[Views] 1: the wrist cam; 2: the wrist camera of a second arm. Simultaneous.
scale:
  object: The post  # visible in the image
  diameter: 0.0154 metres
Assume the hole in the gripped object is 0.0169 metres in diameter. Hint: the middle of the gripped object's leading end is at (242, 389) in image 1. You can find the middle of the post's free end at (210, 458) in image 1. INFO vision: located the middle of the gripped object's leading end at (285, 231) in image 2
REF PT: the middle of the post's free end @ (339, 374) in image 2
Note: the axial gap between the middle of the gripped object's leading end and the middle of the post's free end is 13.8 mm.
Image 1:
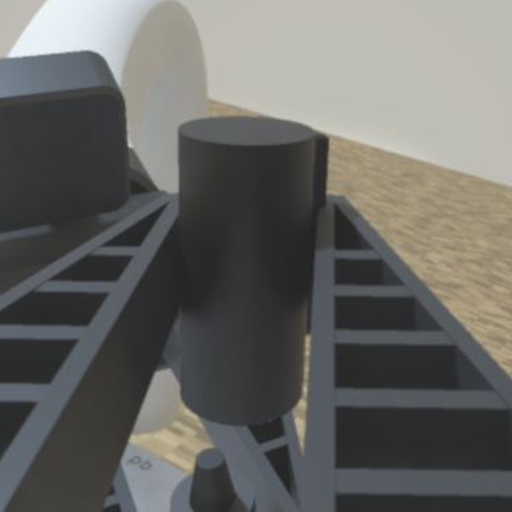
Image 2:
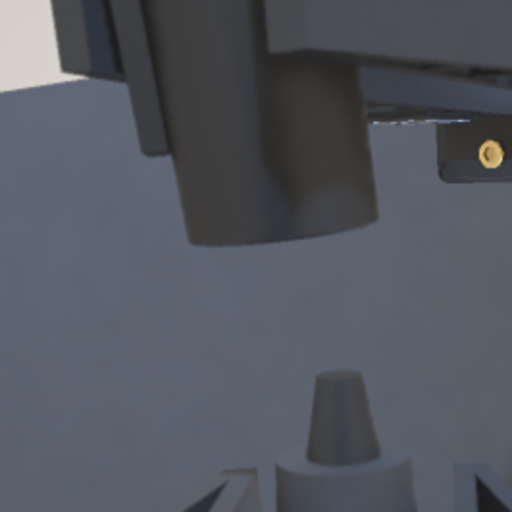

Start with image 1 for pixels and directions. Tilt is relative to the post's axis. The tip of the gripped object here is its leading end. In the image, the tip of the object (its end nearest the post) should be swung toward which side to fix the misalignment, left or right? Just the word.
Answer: right
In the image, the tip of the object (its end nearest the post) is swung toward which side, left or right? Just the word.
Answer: left
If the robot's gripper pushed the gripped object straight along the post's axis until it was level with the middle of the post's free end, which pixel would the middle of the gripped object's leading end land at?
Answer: (245, 460)
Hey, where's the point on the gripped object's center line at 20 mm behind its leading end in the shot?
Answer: (244, 269)
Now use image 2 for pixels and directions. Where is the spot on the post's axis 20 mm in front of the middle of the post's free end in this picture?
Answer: (326, 164)
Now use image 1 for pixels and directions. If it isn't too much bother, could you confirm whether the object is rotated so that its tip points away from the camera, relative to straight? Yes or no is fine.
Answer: No
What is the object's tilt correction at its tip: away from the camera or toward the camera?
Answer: The tip needs 5° away from the camera.
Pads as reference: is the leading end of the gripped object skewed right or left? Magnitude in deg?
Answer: 2° left
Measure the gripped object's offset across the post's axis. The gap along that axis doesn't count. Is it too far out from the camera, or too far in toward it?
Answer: Too far in toward the camera, 1.4 mm.
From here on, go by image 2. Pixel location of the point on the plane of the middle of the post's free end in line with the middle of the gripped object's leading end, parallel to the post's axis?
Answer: (295, 369)
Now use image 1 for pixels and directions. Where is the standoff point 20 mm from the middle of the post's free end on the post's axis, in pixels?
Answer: (203, 353)
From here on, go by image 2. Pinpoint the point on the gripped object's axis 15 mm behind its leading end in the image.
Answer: (259, 67)
